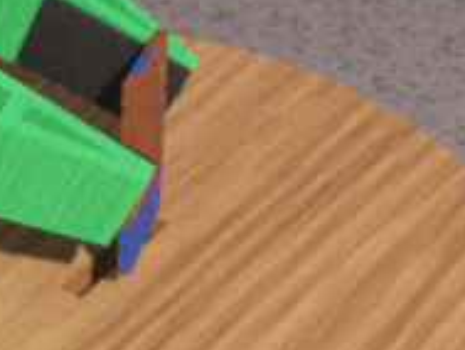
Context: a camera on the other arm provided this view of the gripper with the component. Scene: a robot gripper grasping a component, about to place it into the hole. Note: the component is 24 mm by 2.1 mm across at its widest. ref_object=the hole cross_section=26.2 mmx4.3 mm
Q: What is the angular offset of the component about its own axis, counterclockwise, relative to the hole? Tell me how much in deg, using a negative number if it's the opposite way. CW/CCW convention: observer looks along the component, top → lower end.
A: +22
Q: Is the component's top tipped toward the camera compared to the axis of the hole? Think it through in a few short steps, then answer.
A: If it were straight, the component would be seen about 52° from end-on
It's seen about 61° from end-on
Its top leans 61 - 52 = 9° away from the camera, so its lower end points toward the camera
Answer: No
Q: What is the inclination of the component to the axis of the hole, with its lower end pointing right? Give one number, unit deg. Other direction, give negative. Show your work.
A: Lower end at (139, 239)
30 mm back along its center line: (146, 66)
If it were straight, that would be at (159, 80)
The difference has a component of 13.7 px left
At about 6.67 px/mm, that's 13.7 / 6.67 = 2.1 mm
Its top leans asin(2.1 / 30) = 4° that way, so its lower end points right
Answer: +4
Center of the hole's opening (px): (115, 254)
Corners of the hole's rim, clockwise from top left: (59, 287), (148, 213), (168, 223), (80, 298)
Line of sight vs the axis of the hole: 51 deg
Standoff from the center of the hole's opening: 3.6 mm
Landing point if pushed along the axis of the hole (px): (137, 255)
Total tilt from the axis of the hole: 9 deg
